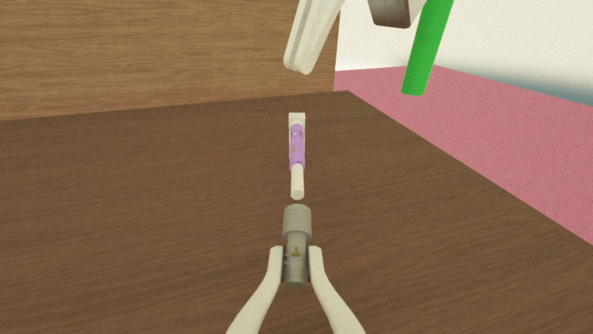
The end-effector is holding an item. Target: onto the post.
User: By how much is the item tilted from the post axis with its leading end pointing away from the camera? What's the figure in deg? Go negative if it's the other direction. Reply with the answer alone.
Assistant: -8.6
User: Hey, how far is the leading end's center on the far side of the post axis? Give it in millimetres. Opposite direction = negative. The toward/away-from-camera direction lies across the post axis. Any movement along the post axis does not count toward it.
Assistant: 3.3
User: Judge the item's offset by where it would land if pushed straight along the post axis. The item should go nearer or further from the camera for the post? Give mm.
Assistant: Nearer, 3.3 mm.
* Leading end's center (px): (297, 211)
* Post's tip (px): (297, 194)
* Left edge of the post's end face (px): (290, 195)
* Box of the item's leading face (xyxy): [284, 203, 311, 219]
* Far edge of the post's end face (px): (297, 199)
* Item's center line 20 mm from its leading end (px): (296, 239)
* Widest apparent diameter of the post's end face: 13 px
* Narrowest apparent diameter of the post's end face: 10 px
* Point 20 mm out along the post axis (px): (297, 216)
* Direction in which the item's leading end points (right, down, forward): [0.03, -0.69, 0.72]
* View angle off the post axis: 41.4°
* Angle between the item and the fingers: 20.7°
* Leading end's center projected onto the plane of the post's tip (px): (297, 198)
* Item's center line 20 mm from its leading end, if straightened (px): (297, 236)
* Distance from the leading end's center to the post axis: 3.3 mm
